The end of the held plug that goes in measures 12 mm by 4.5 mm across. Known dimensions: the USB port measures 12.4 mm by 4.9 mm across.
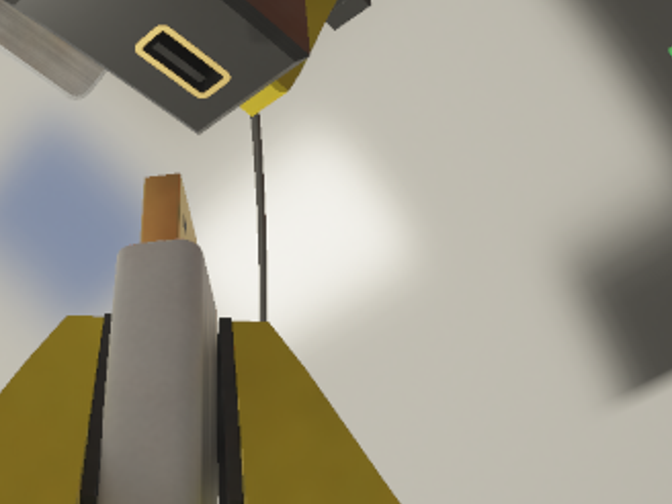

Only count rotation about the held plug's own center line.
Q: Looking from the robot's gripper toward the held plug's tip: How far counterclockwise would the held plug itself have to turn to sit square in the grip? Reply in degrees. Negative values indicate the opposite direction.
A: -12

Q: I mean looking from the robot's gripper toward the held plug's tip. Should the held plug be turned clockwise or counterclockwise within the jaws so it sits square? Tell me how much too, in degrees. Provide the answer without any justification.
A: clockwise, 12 degrees

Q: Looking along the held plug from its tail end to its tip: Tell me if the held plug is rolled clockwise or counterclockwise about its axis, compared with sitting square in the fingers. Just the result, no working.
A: counterclockwise
